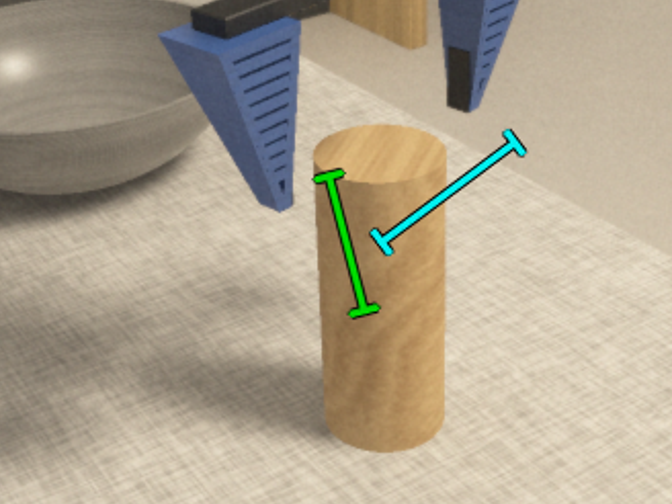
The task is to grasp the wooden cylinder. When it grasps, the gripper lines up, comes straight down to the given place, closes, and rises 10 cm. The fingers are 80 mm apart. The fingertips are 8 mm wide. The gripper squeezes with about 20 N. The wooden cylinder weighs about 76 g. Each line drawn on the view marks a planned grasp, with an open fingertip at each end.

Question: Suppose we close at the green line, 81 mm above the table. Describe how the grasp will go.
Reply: A finger catches its edge, and pushes it aside.
